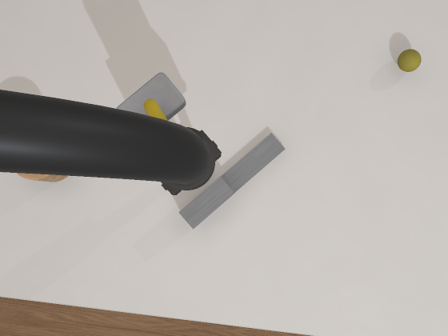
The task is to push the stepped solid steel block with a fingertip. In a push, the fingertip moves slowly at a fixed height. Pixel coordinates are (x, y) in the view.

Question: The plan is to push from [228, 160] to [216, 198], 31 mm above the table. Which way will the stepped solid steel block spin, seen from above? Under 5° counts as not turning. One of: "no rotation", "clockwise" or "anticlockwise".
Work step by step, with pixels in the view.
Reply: In the view, it goes mostly down.
The center of mass is at [218, 192].
The push's line passes through the center of mass.
Pushing down, through the center of mass, slides it with almost no turn.
Answer: no rotation
